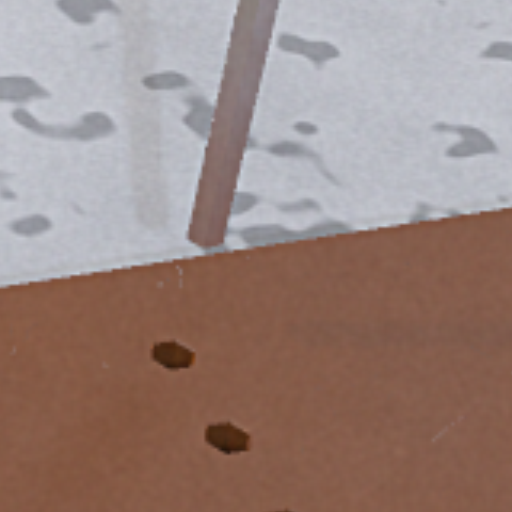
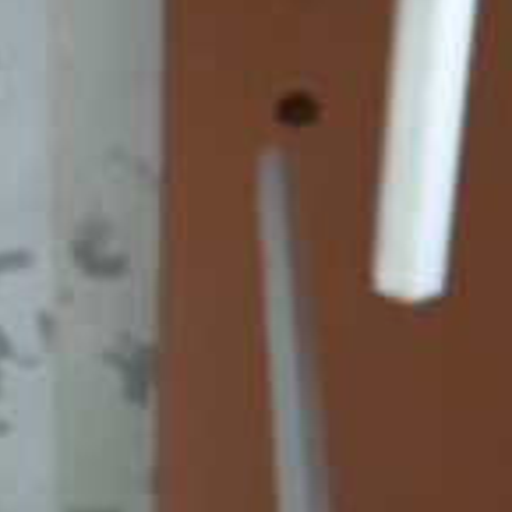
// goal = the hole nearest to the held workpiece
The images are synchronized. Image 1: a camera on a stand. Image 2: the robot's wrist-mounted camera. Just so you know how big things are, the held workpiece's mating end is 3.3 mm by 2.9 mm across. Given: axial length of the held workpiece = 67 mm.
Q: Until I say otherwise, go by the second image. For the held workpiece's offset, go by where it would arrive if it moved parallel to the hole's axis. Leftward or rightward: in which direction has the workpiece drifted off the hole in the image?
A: Leftward
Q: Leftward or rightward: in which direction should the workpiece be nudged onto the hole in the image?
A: Rightward
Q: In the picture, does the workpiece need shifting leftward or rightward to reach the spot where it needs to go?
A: It needs shifting rightward.
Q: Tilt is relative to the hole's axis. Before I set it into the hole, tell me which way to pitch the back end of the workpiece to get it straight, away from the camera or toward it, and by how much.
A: Toward the camera by 2°
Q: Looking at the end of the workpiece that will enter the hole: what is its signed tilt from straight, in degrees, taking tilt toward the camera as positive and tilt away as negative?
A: 2°
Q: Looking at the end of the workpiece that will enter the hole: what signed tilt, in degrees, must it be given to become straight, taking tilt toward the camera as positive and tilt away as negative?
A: -2°
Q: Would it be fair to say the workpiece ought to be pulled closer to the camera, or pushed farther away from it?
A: pushed
